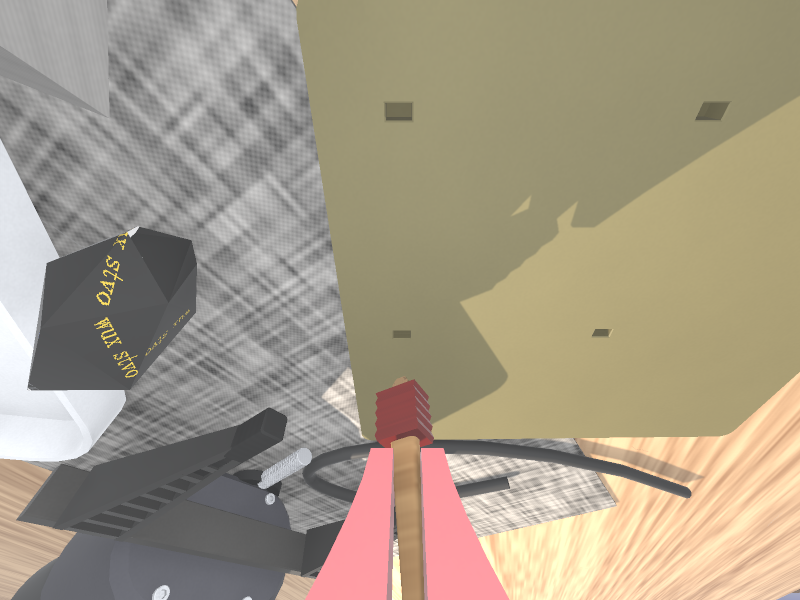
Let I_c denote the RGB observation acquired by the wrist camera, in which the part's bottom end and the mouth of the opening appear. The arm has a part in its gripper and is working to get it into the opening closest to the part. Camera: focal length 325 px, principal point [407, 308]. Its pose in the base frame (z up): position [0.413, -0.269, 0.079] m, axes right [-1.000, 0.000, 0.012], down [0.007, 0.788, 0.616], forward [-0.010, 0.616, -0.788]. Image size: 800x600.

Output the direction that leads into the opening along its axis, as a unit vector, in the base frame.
[0.00, 0.00, -1.00]

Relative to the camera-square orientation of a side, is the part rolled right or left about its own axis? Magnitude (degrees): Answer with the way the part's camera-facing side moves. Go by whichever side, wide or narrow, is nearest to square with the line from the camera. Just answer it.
left, 26 degrees

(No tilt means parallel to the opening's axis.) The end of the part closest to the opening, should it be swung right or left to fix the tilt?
It should be swung right.

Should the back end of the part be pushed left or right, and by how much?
Left, 2°

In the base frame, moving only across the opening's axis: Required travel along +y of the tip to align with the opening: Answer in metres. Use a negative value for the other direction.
-0.004

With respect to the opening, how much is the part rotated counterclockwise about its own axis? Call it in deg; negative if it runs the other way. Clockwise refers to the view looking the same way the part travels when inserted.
27

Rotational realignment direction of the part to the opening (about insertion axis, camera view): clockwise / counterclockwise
clockwise

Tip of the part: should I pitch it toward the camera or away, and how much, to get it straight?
Away, 2°

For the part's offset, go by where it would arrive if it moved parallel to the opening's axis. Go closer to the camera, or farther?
Closer.

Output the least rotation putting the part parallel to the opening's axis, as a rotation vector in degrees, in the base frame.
[2, 2, 0]

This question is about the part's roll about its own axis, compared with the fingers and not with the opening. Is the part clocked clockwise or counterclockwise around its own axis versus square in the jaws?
counterclockwise
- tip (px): [401, 378]
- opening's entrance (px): [401, 334]
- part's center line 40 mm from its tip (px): [411, 566]
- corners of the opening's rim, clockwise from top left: [393, 331], [410, 331], [410, 338], [393, 338]
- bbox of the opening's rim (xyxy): [393, 331, 410, 338]
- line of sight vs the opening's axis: 43 degrees
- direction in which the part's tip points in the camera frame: [-0.06, -0.64, 0.76]
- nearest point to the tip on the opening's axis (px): [401, 369]
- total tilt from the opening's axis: 3 degrees
